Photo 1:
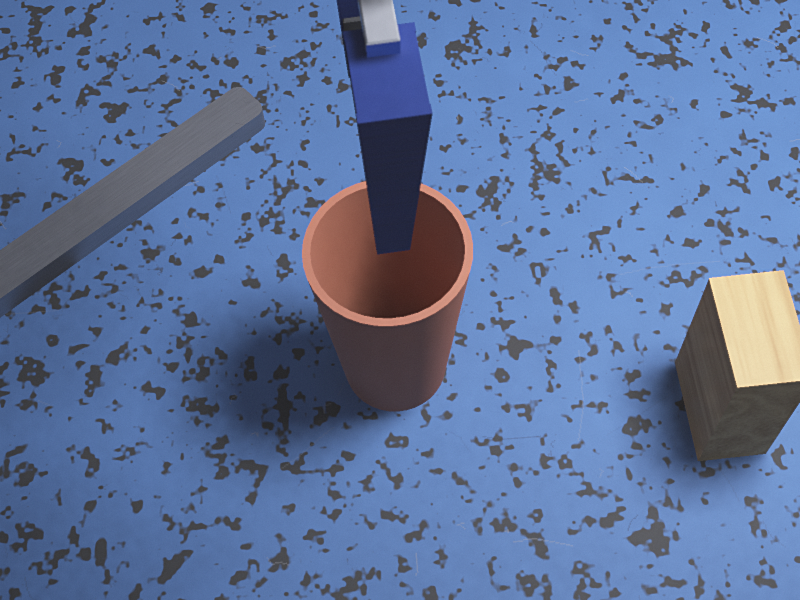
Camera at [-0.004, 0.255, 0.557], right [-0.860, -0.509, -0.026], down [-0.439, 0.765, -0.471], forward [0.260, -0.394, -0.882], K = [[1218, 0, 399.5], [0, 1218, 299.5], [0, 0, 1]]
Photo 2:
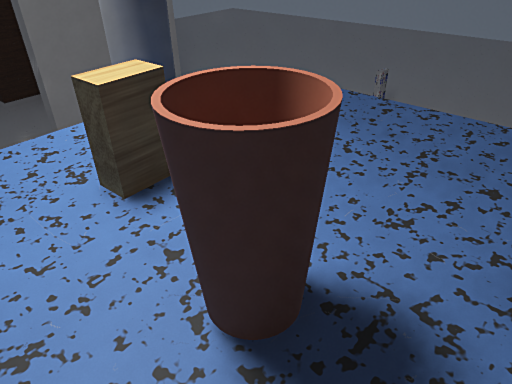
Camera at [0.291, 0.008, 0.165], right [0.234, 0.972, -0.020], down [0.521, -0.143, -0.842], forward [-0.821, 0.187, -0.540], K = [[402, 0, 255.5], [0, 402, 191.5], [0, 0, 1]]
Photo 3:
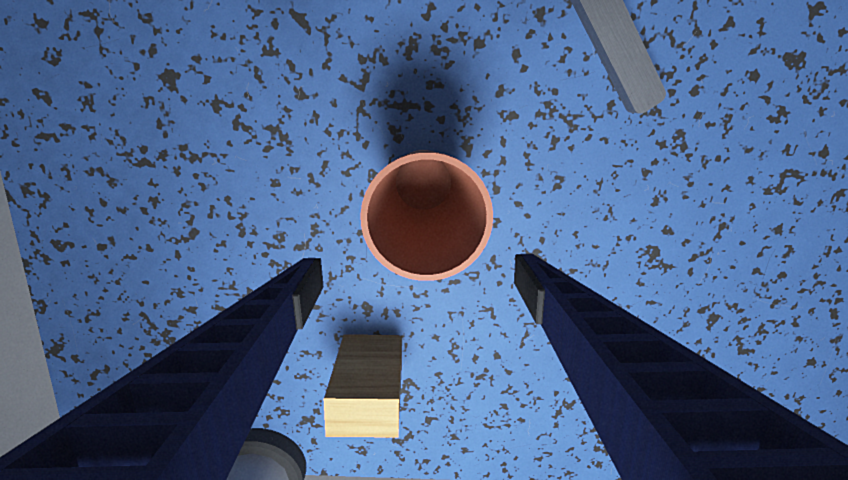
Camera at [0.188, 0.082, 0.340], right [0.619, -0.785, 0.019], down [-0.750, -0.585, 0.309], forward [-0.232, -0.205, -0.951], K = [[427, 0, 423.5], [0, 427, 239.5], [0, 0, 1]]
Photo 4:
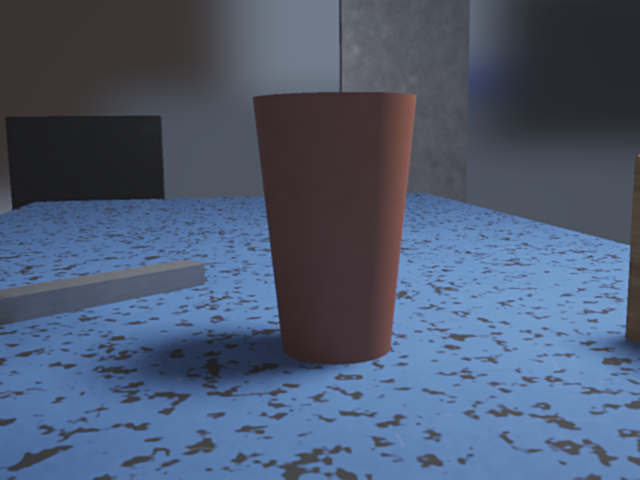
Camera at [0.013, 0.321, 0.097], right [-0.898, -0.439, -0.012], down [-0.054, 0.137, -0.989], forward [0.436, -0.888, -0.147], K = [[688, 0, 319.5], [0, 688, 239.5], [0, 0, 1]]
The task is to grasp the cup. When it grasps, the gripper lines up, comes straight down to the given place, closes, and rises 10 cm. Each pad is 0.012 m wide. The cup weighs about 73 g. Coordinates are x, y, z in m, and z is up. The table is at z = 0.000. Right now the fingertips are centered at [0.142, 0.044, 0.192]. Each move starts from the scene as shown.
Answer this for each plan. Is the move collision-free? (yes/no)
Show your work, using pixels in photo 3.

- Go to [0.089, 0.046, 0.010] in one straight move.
Path of the gripper's tip: [418, 270] to [374, 232]
Height above the table: 0.192 m to 0.010 m
After 0.093 m, a finger hits the cup at [467, 259].
Answer: no

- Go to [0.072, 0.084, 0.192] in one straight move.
Path of the gripper's tip: [418, 270] to [226, 343]
Height above the table: 0.192 m to 0.192 m
Nothing is in the way.
Answer: yes
